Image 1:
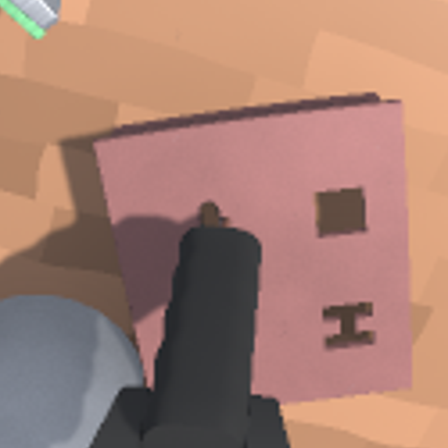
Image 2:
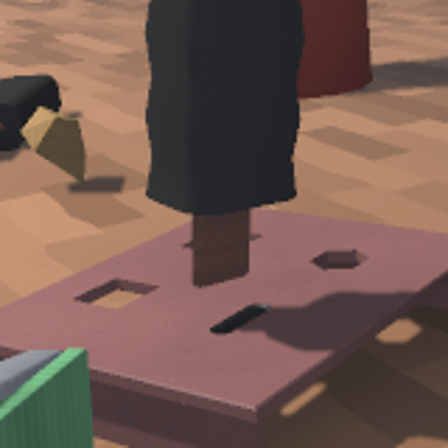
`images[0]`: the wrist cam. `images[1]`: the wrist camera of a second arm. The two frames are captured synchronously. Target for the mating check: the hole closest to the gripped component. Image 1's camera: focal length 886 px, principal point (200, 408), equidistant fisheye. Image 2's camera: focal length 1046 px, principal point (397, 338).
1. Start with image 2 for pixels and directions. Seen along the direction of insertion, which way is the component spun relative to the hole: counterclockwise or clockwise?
It's spun clockwise.

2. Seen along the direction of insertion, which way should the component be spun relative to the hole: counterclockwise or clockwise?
It should be spun counterclockwise.

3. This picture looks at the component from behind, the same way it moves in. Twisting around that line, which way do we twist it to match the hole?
Counterclockwise.

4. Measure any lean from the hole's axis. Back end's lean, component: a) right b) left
a

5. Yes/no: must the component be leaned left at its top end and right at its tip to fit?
yes

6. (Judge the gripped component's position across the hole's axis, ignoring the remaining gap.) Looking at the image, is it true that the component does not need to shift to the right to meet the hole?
No
